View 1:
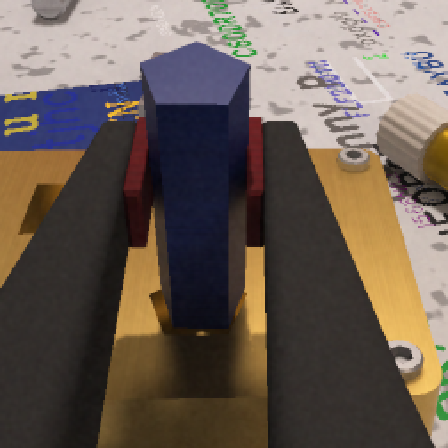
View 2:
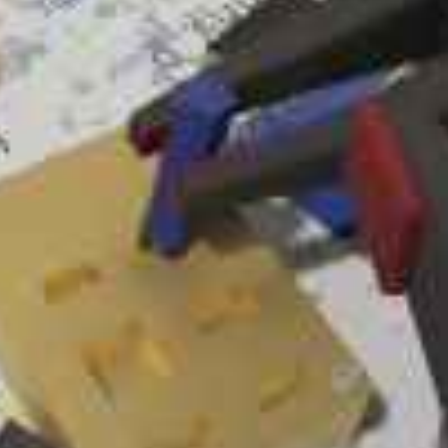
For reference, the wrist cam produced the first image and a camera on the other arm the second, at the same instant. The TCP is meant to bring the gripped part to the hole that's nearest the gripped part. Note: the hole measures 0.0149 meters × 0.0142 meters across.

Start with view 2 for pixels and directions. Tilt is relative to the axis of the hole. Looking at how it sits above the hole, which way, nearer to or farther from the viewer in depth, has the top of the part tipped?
Away from the viewer

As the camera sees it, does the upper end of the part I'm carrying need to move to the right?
No
